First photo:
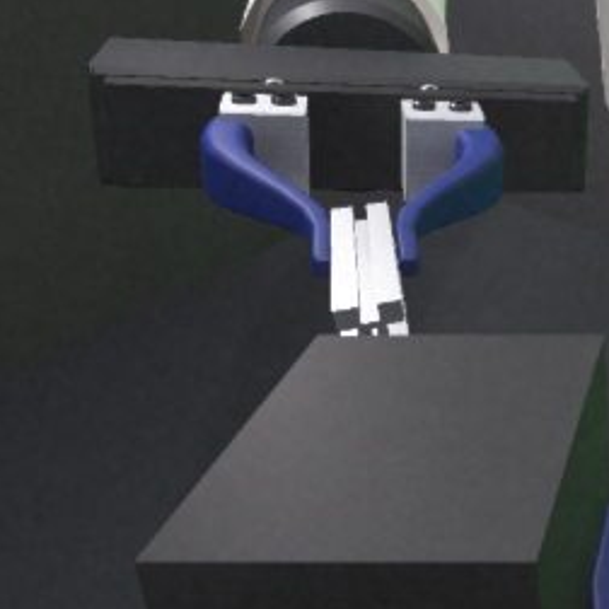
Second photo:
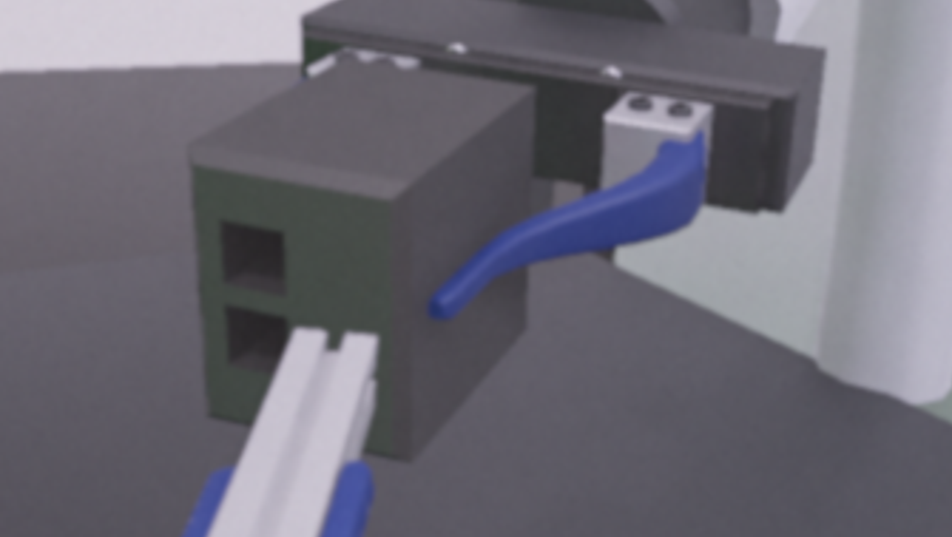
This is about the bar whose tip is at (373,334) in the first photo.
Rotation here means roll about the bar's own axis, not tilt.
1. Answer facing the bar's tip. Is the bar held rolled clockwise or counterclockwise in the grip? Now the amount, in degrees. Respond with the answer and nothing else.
counterclockwise, 9°
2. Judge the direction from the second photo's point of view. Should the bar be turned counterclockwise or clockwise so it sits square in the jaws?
counterclockwise
